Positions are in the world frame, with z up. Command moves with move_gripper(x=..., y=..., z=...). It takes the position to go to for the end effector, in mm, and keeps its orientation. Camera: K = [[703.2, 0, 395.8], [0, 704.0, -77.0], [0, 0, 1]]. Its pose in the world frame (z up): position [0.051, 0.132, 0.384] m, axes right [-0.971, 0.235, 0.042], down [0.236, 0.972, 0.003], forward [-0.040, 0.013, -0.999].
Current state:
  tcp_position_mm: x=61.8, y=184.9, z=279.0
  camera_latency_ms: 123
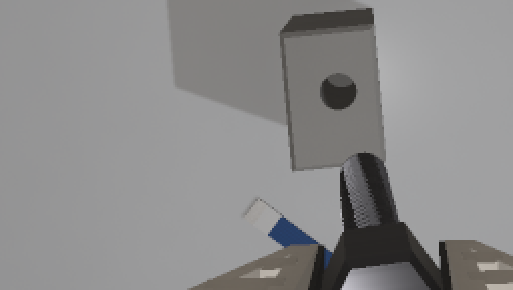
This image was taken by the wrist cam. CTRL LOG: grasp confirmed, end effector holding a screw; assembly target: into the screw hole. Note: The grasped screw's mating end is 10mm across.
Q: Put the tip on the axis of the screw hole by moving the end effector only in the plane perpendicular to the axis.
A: move_gripper(x=69.0, y=181.5, z=279.0)
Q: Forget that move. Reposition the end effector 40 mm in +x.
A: move_gripper(x=101.8, y=184.9, z=279.0)
